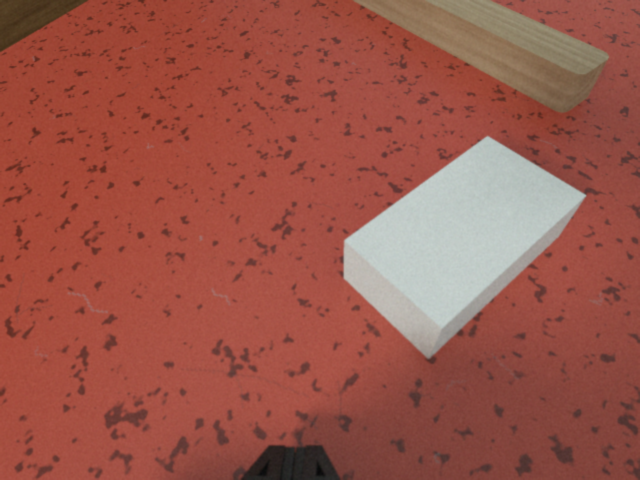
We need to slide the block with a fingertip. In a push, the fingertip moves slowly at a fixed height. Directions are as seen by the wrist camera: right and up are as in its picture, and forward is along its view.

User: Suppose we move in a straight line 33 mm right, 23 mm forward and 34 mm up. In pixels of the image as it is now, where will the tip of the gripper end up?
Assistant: (416, 302)

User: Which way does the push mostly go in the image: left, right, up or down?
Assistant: up

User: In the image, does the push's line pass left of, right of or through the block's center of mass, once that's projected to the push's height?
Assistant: Through it

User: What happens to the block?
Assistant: It slides along with almost no turn.
